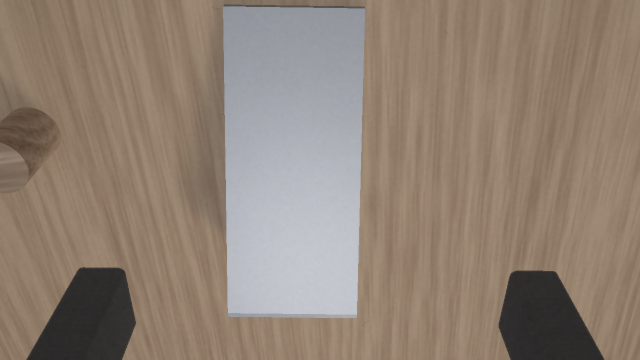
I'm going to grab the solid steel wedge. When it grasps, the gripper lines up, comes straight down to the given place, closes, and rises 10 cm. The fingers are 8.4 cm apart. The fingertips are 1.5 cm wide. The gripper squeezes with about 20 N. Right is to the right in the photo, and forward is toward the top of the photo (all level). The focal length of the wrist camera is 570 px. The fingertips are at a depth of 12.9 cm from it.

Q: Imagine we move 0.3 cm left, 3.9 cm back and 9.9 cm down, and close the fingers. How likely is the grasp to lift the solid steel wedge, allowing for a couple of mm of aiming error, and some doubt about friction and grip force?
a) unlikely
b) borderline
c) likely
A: c

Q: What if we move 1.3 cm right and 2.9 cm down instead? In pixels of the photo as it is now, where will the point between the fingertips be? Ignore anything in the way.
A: (365, 225)

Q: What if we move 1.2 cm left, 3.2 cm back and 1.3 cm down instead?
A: (273, 355)

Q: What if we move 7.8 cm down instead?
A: (318, 142)
